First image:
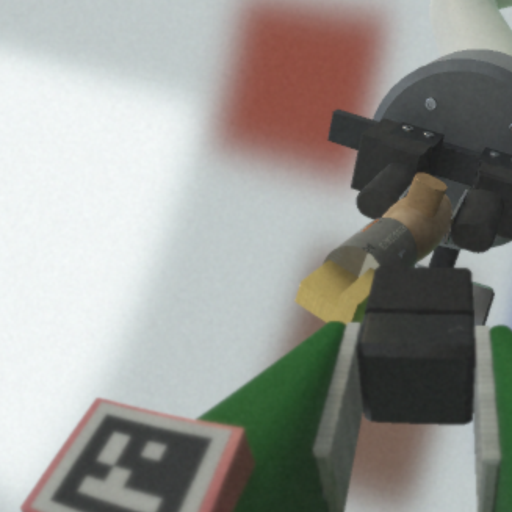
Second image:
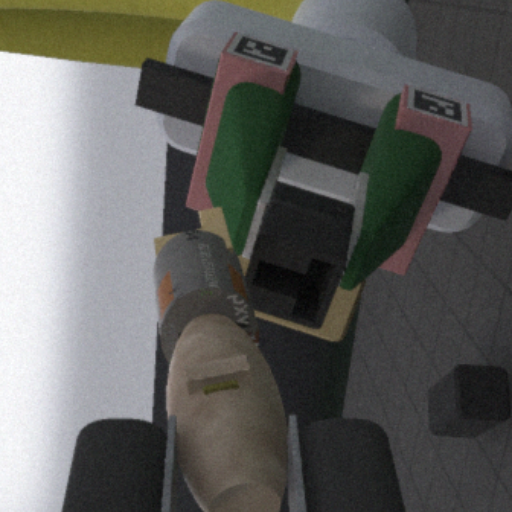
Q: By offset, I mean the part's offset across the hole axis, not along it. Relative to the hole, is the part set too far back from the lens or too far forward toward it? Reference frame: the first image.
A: Too far back from the lens, 9.1 mm.

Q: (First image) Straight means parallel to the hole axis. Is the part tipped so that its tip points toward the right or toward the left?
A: Its tip points toward the left.

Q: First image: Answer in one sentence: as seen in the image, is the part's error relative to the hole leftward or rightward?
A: Its error is leftward.
